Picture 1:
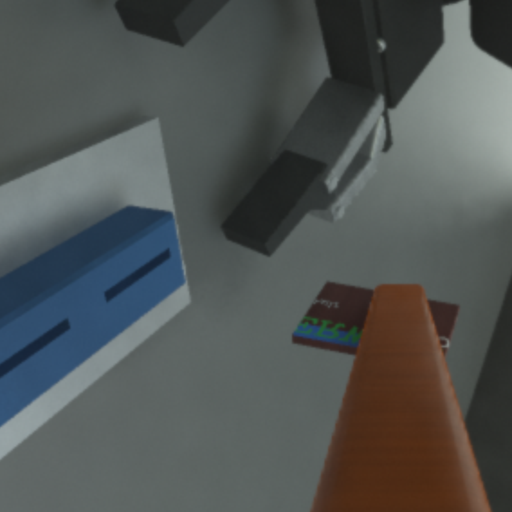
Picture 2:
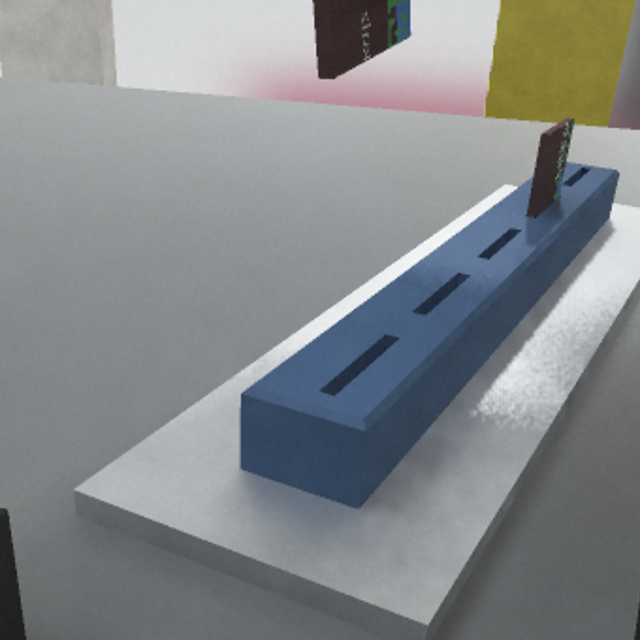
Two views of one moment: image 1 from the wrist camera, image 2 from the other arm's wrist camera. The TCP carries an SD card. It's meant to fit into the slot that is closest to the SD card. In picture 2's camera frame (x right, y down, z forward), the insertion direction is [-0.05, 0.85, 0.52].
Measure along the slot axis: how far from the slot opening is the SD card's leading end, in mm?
44.0 mm
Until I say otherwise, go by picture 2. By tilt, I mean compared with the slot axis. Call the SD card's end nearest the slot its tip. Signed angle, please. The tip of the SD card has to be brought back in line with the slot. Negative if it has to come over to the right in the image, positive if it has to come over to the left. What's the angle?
7.1°
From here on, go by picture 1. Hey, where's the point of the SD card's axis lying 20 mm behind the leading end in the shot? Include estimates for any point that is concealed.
(397, 326)
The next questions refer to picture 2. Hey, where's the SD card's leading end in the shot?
(367, 56)
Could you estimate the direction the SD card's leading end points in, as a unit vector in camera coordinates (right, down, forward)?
[0.08, 0.81, 0.58]
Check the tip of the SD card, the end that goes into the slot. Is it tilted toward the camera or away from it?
Away from it
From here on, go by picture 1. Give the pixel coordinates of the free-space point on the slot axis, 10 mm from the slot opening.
(175, 280)
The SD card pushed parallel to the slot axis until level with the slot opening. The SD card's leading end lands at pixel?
(145, 279)
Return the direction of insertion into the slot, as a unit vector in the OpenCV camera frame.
[-0.94, -0.17, 0.30]
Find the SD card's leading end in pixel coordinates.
(310, 310)
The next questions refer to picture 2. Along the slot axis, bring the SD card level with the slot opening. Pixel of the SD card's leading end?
(344, 362)
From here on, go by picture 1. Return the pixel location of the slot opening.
(139, 273)
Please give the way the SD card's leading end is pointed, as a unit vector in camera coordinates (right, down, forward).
[-0.97, -0.18, 0.16]
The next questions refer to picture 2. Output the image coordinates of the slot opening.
(362, 362)
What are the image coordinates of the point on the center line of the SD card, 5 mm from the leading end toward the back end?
(366, 14)
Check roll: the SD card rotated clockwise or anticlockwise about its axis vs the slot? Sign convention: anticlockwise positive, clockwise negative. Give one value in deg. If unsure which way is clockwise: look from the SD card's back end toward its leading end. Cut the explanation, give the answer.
0.0
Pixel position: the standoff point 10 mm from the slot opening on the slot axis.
(367, 302)
